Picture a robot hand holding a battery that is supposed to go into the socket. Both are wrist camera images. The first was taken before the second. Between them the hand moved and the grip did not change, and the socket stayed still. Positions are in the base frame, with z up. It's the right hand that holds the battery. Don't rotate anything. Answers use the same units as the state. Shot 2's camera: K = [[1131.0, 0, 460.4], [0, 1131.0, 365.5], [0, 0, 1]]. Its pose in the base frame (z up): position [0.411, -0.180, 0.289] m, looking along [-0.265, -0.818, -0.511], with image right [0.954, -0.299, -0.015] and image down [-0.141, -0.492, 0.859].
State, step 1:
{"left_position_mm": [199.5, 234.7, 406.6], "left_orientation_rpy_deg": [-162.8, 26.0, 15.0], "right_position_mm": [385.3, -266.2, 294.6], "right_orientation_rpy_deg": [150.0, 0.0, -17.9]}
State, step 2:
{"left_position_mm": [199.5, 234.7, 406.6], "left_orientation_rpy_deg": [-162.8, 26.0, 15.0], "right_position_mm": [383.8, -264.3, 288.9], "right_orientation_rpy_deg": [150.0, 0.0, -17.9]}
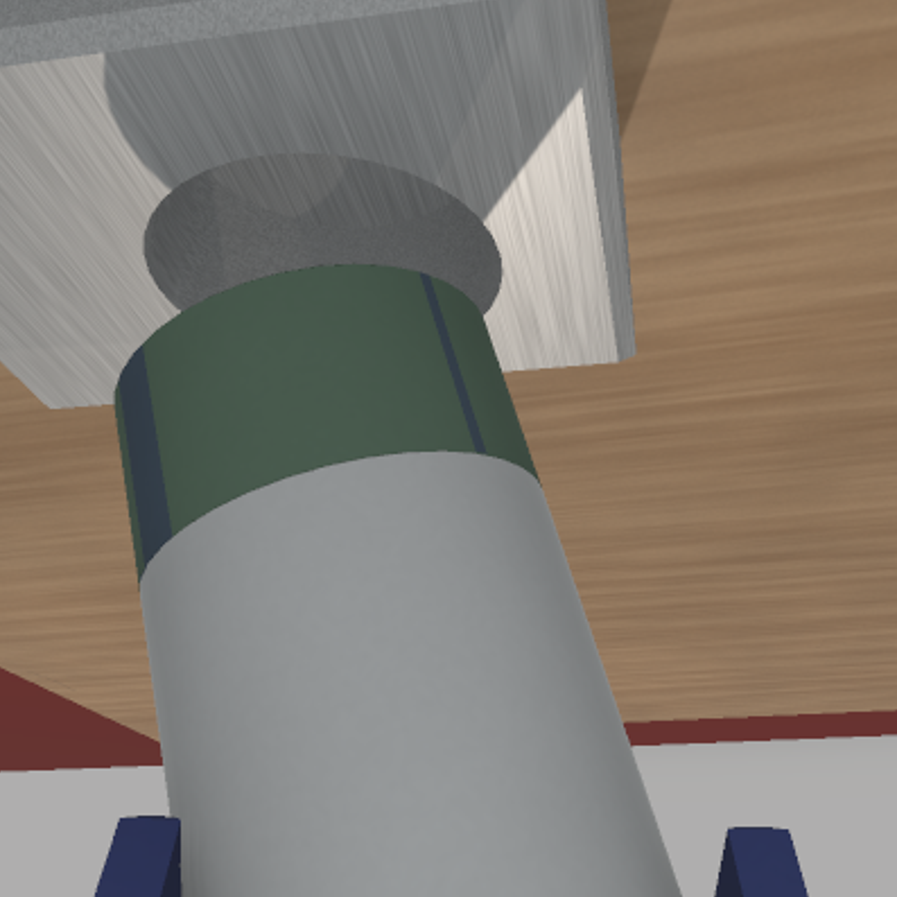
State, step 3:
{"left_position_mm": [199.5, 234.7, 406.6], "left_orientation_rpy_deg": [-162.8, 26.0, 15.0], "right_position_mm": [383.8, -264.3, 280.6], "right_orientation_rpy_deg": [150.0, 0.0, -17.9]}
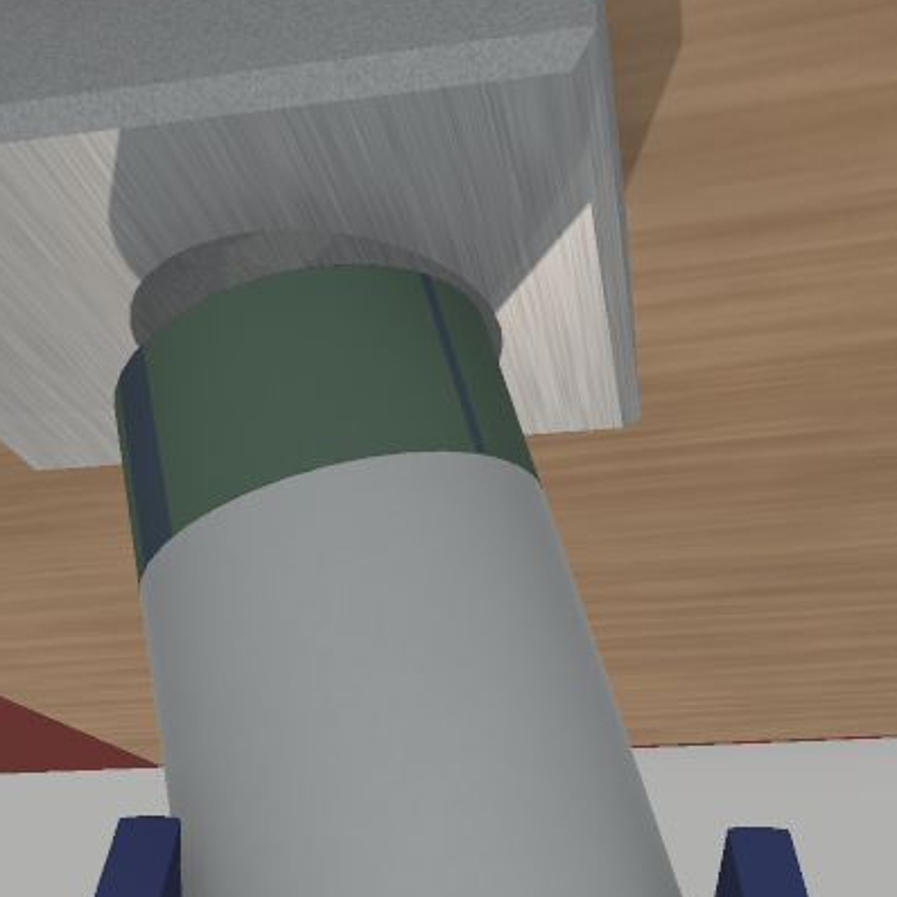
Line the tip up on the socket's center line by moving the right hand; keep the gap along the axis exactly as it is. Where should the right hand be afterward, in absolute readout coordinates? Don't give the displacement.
[382.2, -269.2, 280.6]
